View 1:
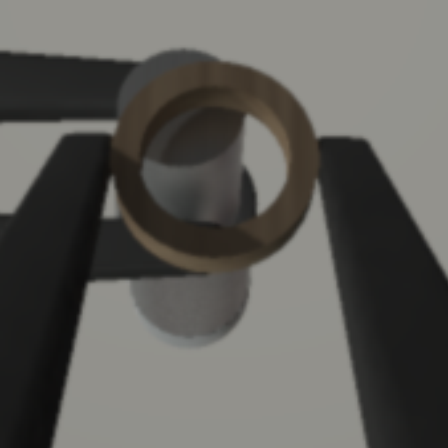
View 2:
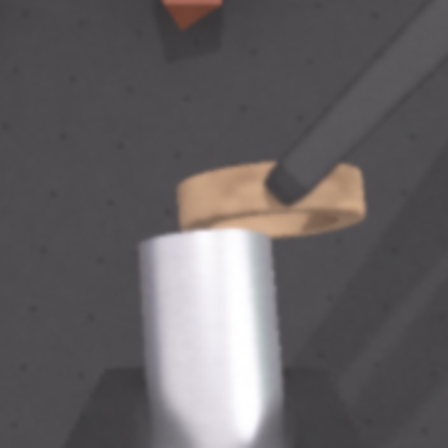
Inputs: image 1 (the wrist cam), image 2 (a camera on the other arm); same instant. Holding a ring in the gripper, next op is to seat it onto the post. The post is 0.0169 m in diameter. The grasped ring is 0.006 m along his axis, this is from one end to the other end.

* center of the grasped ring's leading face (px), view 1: [214, 172]
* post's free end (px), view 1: [181, 105]
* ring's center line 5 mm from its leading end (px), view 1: [214, 157]
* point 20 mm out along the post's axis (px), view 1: [178, 30]
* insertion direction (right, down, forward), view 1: [-0.01, 0.54, 0.84]
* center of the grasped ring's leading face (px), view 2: [272, 225]
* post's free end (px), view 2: [204, 241]
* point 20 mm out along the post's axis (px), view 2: [193, 92]
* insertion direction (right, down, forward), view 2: [0.07, 0.98, -0.19]
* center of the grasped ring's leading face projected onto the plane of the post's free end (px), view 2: [274, 242]
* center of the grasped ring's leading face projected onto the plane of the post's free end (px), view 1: [214, 180]
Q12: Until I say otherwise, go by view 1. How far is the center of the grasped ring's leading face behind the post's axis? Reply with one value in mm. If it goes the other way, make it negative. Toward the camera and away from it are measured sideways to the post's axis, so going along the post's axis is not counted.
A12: -10.3
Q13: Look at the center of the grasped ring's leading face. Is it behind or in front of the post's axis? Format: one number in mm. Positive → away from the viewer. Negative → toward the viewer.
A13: -10.3
